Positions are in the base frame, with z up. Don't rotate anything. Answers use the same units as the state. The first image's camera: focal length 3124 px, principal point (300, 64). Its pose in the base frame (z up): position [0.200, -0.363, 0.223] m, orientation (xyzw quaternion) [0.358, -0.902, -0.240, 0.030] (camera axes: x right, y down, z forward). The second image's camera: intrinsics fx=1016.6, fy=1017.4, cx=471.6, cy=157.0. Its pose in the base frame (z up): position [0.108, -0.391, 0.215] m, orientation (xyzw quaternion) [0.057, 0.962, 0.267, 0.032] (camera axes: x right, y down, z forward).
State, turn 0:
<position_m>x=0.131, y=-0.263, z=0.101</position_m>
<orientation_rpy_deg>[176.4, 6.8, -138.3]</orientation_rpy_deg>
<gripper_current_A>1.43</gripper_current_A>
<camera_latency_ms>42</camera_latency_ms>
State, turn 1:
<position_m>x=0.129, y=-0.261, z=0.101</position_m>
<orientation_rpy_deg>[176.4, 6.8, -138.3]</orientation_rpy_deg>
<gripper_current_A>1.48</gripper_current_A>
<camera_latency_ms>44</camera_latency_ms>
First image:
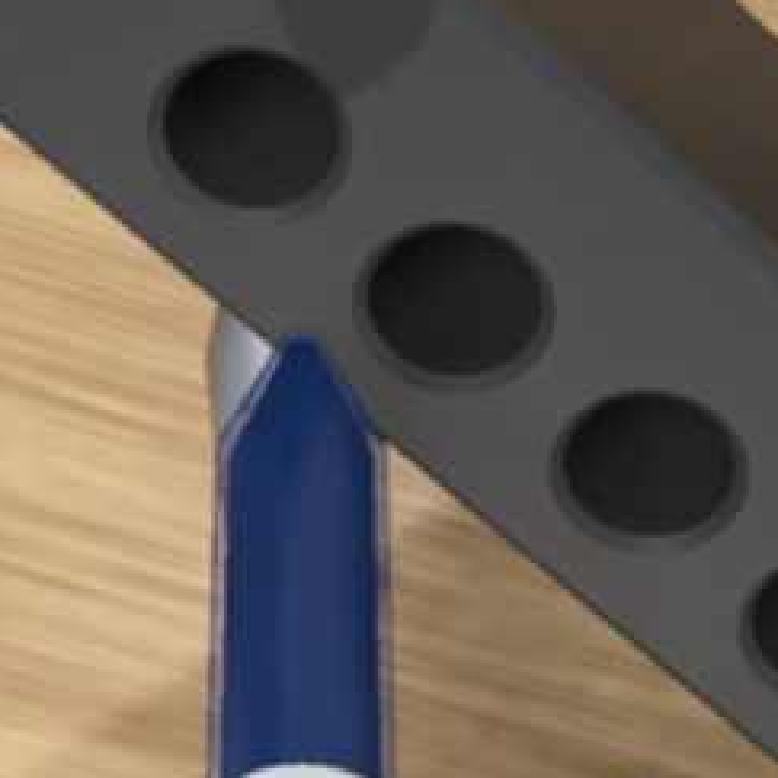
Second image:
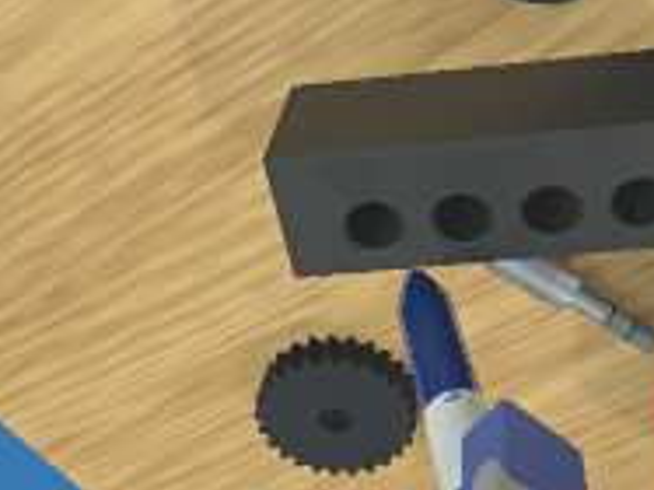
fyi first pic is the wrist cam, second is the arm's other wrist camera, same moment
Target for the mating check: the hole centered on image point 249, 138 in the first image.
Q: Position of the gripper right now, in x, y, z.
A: x=0.129, y=-0.261, z=0.101
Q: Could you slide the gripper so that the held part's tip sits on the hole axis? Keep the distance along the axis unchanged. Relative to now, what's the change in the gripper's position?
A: x=0.009, y=-0.003, z=0.000
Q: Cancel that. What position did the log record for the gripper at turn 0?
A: x=0.131, y=-0.263, z=0.101
